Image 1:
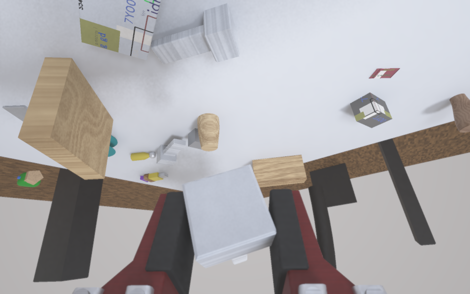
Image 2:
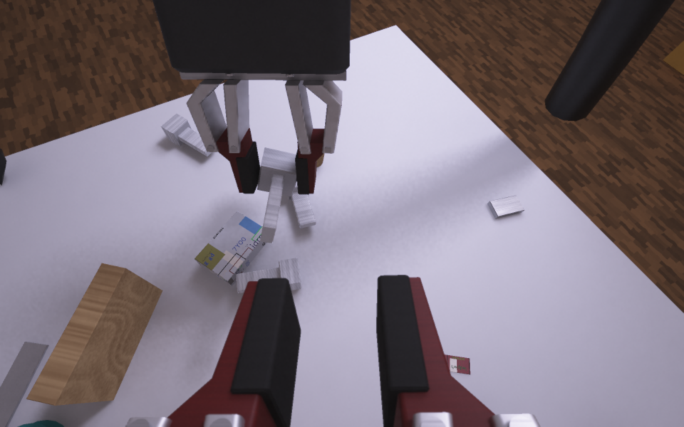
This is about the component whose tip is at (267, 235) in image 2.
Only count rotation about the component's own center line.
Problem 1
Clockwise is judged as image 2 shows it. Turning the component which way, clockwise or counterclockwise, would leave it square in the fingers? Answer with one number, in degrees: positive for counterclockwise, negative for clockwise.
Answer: 16
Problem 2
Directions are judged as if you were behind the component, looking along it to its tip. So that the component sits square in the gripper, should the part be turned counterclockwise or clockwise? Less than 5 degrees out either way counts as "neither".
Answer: Clockwise
